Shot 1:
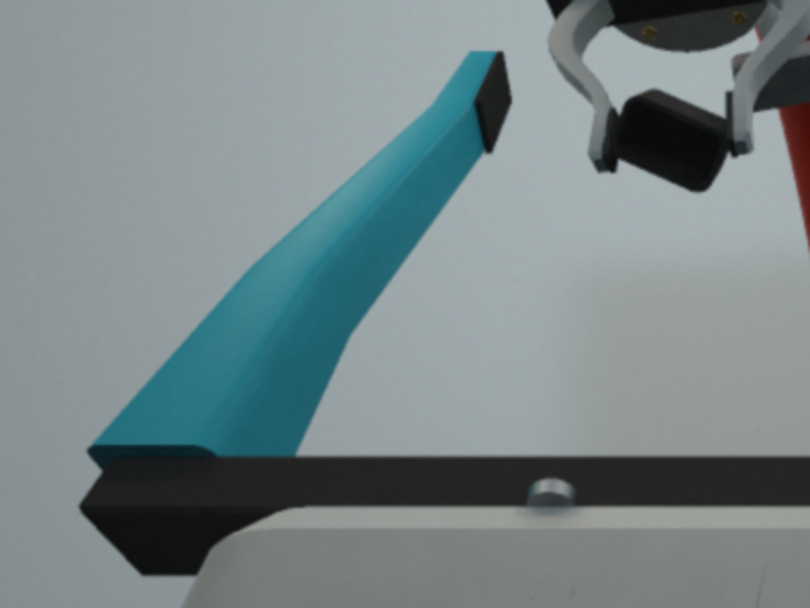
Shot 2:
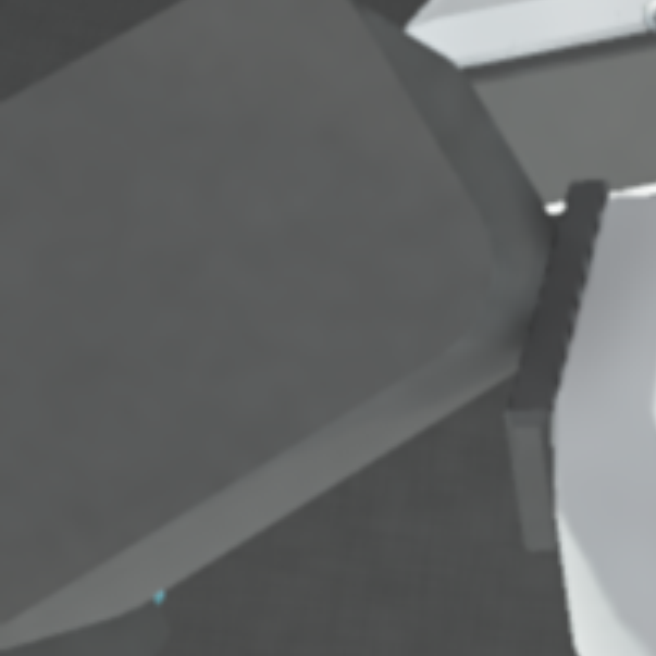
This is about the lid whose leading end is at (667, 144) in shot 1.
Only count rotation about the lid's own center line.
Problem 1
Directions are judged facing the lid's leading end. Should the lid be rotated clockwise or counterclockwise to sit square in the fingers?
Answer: counterclockwise
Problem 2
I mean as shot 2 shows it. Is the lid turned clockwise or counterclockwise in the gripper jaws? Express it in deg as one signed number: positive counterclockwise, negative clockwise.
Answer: 31
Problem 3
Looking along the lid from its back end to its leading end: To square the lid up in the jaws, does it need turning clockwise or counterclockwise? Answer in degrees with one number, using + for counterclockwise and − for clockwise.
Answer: -31
